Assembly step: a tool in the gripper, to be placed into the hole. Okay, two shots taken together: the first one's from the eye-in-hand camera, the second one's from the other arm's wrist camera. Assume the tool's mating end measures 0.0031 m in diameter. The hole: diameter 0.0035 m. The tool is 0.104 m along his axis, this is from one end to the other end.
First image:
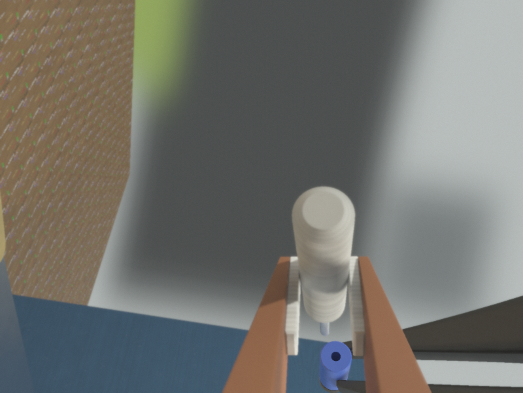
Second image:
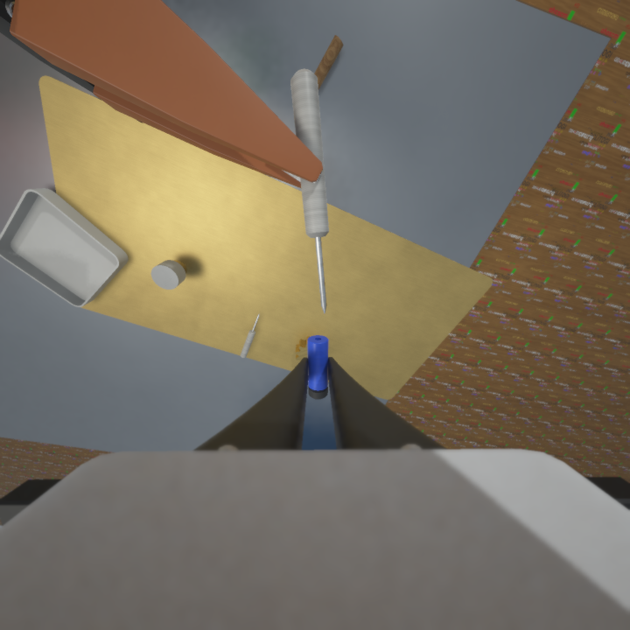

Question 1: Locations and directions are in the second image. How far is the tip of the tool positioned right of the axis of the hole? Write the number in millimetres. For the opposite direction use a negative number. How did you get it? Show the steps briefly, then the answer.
Leading end at (324, 313), hole at (317, 338)
Gap along the axis ≈ 13.1 mm
Pushed straight in, it lands at (324, 335)
Its miss has a component of 6.7 px right
Scale that way ≈ 1.8 px/mm
Offset = 6.7 / 1.8 = 3.7 mm
So: 3.7
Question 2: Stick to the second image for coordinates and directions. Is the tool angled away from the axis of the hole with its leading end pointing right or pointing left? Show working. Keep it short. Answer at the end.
Leading end at (324, 313)
50 mm back along its center line: (315, 215)
If it were straight, that would be at (325, 214)
The difference has a component of 9.3 px left
At about 2.07 px/mm, that's 9.3 / 2.07 = 4.5 mm
Its tail end leans asin(4.5 / 50) = 5° that way, so its leading end points right
So: Right
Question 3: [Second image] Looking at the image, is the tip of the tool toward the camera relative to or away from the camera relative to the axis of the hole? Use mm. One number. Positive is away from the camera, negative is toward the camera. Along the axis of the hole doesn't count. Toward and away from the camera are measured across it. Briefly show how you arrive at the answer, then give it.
The second image: leading end at (324, 313), hole at (317, 338)
The first image: leading end at (324, 334), hole at (335, 356)
Let g be the gap along the axis, d the offset away from the second image's camera, and s the offset to the right in the second image
s ≈ 3.7 mm
In the second image it looks 13.8 mm out along the axis: 0.92 g + 0.39 d - 0.01 s = 13.8
In the first image it looks -4.7 mm across the axis (right is positive): -1.0 d - 0.08 s = -4.7
Solving: g = 13.2 mm, d = 4.4 mm
So: 4.4
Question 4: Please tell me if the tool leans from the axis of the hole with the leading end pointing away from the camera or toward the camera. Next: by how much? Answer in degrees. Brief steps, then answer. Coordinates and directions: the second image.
If it were straight, the tool would be seen about 73° from end-on
It's seen about 74° from end-on
Its tail end leans 74 - 73 = 1° away from the camera, so its leading end points toward the camera
So: 1° toward
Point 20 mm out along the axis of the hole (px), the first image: (337, 340)
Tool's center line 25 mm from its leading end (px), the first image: (324, 316)
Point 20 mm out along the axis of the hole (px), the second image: (317, 303)
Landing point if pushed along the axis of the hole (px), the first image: (324, 345)
